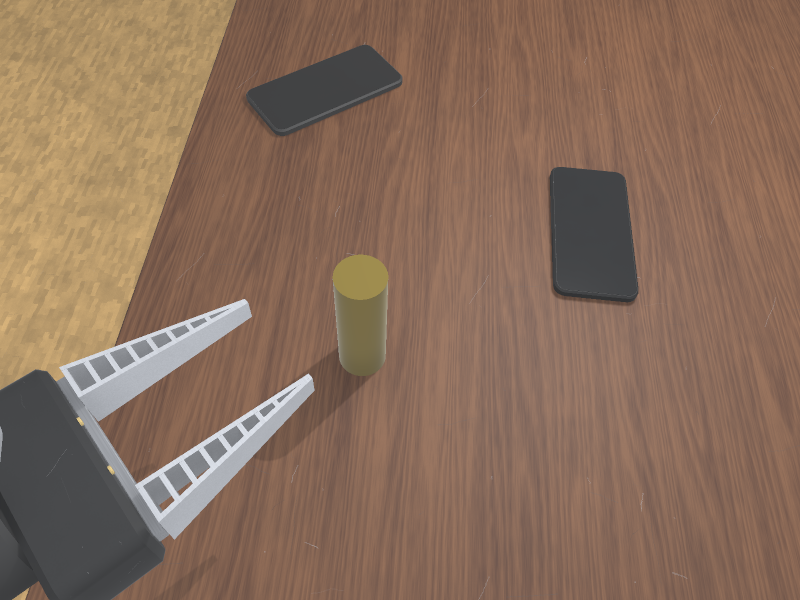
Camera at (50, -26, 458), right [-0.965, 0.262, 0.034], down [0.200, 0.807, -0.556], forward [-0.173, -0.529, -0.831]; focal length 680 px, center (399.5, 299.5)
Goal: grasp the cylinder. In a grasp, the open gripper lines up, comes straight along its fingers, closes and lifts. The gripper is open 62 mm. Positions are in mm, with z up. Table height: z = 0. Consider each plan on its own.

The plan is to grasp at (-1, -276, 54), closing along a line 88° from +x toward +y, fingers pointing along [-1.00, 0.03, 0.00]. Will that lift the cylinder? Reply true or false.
true

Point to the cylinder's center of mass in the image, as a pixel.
(361, 319)

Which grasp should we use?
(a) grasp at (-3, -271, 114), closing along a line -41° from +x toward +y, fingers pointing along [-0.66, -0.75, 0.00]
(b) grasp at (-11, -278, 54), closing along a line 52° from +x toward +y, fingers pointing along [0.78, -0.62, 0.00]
(b)

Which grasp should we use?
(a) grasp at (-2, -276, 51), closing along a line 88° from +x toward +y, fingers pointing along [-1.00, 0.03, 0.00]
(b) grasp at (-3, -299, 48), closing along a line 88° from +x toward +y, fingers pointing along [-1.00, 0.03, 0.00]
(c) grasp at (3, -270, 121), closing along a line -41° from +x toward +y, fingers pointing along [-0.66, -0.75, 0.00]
(a)
